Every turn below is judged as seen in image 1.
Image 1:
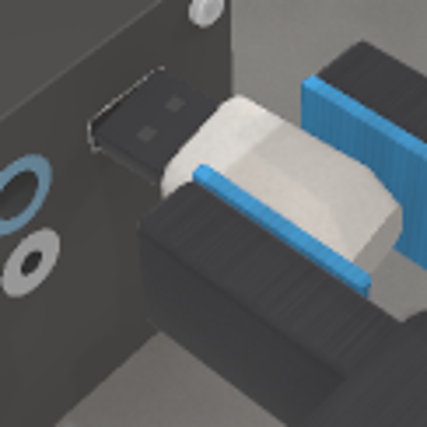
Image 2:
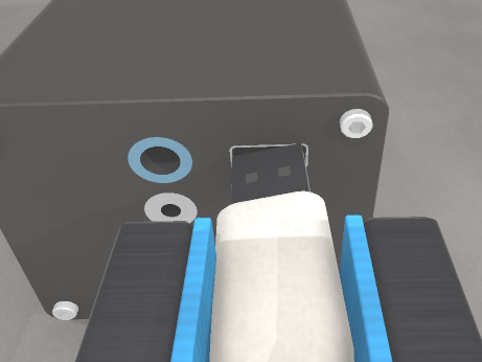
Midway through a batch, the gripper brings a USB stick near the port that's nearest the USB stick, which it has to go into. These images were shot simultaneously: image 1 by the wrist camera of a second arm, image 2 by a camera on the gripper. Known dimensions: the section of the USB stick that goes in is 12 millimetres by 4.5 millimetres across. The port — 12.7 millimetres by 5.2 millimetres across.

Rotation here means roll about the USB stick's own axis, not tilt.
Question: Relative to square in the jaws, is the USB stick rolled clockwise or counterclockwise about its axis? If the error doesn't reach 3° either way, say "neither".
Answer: Counterclockwise
